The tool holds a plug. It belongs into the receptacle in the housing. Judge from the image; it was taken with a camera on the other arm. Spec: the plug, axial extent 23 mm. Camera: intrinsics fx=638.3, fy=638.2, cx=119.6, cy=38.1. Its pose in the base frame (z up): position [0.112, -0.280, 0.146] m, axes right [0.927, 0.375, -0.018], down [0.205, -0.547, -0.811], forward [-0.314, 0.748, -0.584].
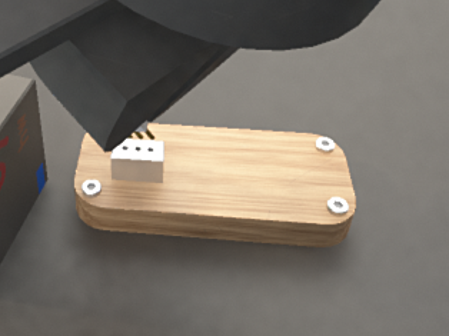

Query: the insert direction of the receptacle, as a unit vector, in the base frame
[0.00, 0.00, -1.00]
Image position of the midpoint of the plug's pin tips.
[141, 137]
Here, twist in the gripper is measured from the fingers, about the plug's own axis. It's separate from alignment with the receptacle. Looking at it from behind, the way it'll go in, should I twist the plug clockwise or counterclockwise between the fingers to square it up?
clockwise
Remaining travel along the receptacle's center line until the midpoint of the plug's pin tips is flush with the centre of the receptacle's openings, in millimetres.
5.5 mm
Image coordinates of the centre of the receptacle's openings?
[138, 148]
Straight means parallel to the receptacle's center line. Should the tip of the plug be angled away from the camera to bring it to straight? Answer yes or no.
no
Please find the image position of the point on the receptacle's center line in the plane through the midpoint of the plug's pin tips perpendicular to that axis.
[138, 134]
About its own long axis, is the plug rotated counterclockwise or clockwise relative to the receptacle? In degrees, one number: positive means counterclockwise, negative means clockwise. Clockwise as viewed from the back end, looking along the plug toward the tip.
-16
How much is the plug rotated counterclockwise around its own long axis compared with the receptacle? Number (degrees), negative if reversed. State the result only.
-16
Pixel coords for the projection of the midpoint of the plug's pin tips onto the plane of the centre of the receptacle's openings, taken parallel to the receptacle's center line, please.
[141, 152]
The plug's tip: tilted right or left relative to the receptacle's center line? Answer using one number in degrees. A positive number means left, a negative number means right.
-26
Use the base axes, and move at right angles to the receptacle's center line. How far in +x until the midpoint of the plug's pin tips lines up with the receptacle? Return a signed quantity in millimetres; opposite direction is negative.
-1.3
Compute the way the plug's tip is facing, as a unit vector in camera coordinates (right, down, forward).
[0.46, 0.60, 0.66]
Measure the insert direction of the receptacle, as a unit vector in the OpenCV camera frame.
[0.02, 0.81, 0.58]
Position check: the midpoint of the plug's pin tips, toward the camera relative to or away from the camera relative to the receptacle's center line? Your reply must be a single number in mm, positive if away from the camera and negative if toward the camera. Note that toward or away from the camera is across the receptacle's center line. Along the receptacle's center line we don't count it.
-1.3
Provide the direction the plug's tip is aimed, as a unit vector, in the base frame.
[0.34, 0.34, -0.88]
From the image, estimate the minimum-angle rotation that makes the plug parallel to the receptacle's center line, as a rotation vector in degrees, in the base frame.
[-20, 20, 0]
